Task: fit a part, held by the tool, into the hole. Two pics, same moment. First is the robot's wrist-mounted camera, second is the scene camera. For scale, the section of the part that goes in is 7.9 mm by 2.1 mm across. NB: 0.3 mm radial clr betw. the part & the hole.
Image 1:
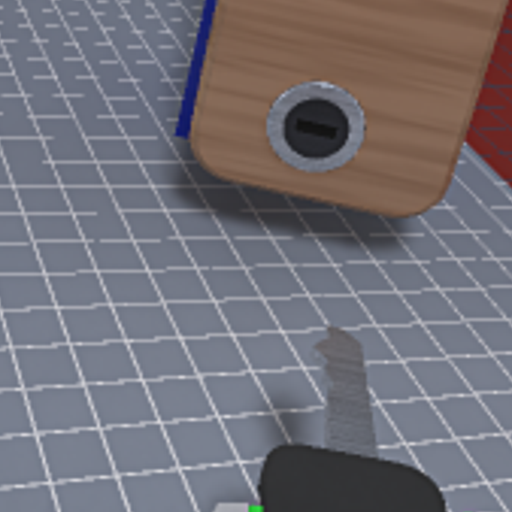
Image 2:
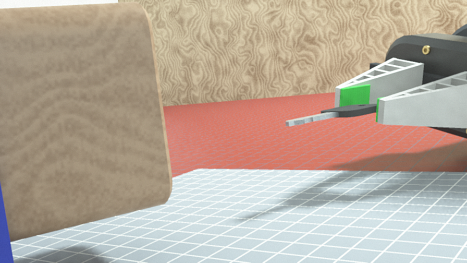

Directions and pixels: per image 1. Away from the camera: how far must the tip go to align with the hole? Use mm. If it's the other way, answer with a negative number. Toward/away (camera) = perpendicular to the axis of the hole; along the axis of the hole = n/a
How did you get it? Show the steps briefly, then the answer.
Image 1: tip at (333, 332), hole at (316, 129)
Image 2: tip at (287, 124), hole at (146, 150)
Let g be the gap along the axis, d the offset away from image 1's camera, and s the offset to the right in image 1
s ≈ 2.1 mm
In image 1 it looks 31.3 mm out along the axis: 0.44 g + 0.9 d - 0.01 s = 31.3
In image 2 it looks 62.8 mm out along the axis: 0.93 g - 0.14 d - 0.33 s = 62.8
Solving: g = 68.5 mm, d = 1.3 mm
So: -1.3
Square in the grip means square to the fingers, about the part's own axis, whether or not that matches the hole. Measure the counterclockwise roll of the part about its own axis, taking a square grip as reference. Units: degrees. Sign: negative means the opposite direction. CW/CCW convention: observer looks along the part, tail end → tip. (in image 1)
-13
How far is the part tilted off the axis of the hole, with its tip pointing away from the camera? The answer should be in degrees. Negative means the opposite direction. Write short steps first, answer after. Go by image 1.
If it were straight, the part would be seen about 35° from end-on
It's seen about 36° from end-on
Its tail end leans 36 - 35 = 1° away from the camera, so its tip points toward the camera
So: -1
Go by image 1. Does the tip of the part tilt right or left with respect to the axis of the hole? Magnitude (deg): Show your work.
Tip at (333, 332)
30 mm back along its center line: (349, 472)
If it were straight, that would be at (338, 470)
The difference has a component of 11.4 px right
At about 7.63 px/mm, that's 11.4 / 7.63 = 1.5 mm
Its tail end leans asin(1.5 / 30) = 3° that way, so its tip points left
So: Left, 3°
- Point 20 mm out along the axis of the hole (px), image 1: (316, 175)
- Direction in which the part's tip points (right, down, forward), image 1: [-0.01, -0.33, 0.94]
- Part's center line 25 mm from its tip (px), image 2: (328, 115)
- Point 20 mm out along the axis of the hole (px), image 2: (193, 141)
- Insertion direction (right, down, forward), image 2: [-0.85, 0.16, -0.50]
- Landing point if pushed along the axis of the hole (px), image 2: (144, 151)
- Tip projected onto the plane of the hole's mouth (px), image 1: (326, 134)
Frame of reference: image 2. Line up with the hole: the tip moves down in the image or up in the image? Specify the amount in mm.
Up, 0.3 mm
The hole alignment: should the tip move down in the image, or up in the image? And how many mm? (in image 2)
Up, 0.3 mm
